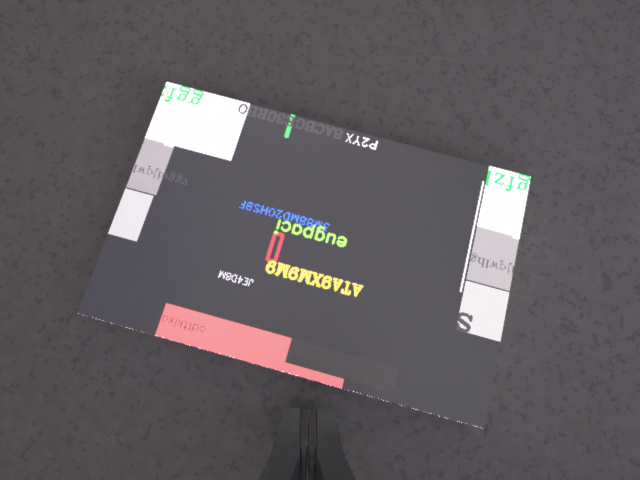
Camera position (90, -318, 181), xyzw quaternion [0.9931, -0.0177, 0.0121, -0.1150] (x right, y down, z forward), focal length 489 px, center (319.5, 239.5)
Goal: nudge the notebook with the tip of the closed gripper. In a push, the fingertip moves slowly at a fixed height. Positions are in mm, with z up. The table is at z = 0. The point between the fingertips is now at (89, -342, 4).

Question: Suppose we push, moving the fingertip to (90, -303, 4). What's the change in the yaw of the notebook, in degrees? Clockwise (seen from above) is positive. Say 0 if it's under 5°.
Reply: 0

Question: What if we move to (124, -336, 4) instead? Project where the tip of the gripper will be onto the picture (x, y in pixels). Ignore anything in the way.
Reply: (409, 403)

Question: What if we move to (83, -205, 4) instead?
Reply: (283, 68)
